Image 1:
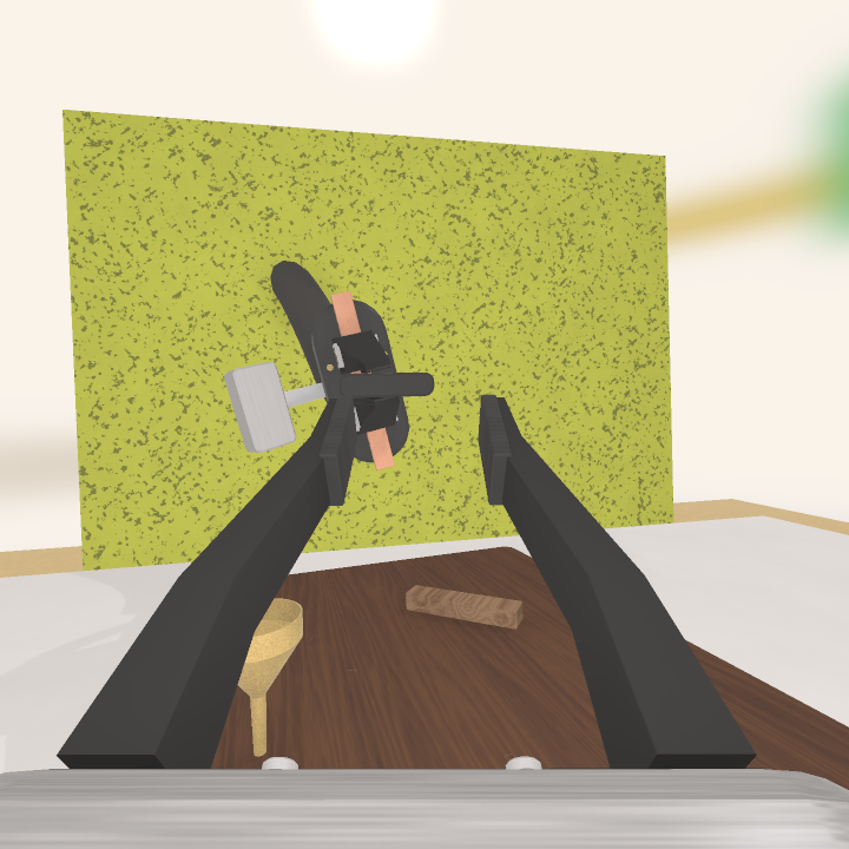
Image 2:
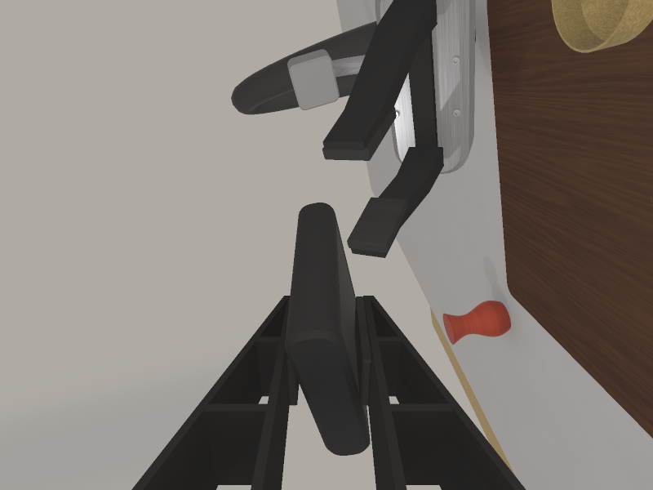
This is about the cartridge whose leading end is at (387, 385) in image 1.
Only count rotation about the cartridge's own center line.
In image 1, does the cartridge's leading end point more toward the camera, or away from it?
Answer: toward
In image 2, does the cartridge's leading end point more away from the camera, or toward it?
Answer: away
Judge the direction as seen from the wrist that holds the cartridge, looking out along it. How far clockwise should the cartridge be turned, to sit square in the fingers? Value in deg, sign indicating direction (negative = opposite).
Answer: 12
